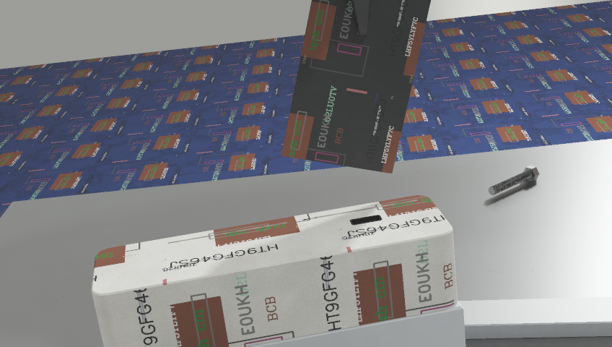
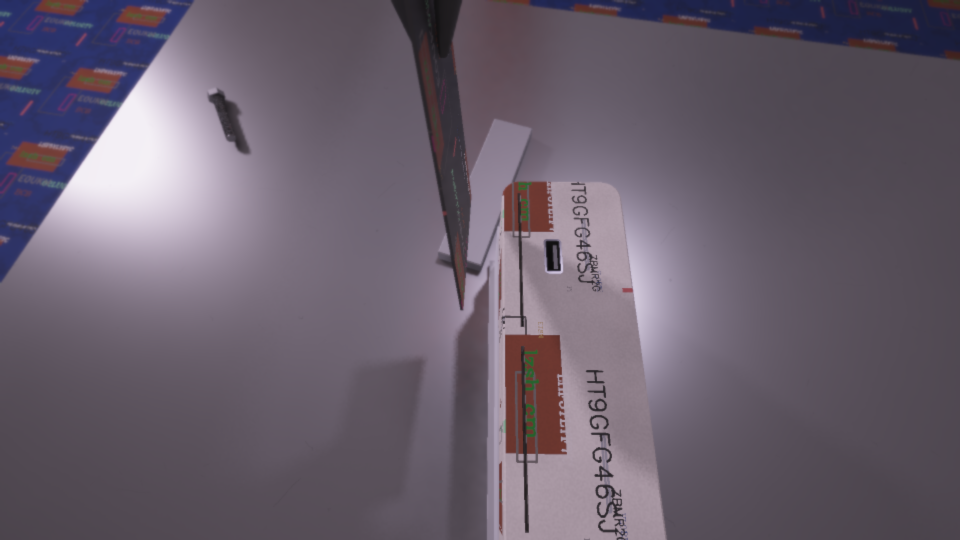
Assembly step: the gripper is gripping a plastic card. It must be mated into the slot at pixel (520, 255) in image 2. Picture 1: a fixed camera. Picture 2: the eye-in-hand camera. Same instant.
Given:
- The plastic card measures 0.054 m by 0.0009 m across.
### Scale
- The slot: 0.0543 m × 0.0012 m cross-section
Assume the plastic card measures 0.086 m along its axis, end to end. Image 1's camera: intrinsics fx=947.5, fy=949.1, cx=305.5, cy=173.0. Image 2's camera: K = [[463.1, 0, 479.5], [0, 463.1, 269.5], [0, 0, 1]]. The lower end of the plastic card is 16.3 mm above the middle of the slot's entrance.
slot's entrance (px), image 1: [360, 209]
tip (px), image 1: [337, 164]
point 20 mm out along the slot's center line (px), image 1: [356, 169]
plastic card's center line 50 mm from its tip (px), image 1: [359, 59]
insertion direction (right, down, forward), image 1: [0.12, 0.93, 0.36]
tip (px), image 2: [466, 246]
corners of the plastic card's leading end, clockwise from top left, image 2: [468, 199], [471, 198], [463, 307], [460, 307]
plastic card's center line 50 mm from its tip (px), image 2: [445, 100]
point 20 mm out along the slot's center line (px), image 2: [525, 227]
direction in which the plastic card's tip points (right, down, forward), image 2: [0.09, 0.70, 0.71]
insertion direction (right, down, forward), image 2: [0.00, 0.42, 0.91]
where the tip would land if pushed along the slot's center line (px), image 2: [467, 268]
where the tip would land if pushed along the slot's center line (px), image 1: [340, 196]
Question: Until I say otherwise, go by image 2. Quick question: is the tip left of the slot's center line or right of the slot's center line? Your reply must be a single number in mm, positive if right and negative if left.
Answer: -18.8
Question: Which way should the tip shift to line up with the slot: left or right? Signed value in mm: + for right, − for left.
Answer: 18.8
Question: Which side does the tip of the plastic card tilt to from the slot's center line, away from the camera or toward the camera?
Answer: toward
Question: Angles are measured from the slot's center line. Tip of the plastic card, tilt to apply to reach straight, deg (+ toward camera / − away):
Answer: -18.7°
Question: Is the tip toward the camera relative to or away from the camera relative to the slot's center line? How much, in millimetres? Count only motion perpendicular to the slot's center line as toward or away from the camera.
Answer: toward, 6.6 mm
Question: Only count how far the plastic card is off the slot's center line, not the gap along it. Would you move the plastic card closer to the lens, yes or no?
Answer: No
